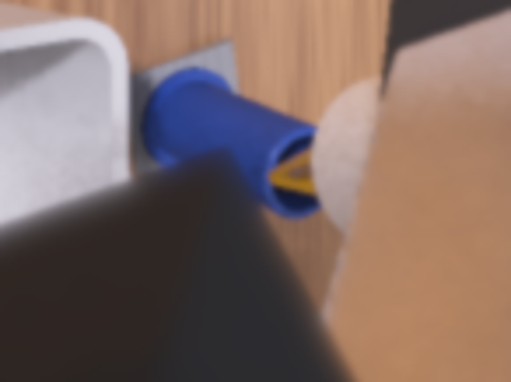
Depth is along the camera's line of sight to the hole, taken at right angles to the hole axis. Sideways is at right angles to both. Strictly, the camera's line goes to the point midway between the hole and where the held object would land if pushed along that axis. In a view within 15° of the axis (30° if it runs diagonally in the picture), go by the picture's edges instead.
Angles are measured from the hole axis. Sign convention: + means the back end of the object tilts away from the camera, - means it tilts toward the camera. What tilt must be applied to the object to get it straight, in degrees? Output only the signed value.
+18
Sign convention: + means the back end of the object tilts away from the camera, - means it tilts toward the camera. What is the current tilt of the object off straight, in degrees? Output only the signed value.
-18
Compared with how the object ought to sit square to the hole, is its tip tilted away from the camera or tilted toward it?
Away from the camera
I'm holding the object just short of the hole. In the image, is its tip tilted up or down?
Down
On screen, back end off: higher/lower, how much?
Higher, 11°
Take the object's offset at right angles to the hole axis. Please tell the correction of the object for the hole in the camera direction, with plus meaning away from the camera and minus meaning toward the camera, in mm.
+10.3 mm
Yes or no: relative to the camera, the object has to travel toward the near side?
No
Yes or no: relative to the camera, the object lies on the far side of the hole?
No
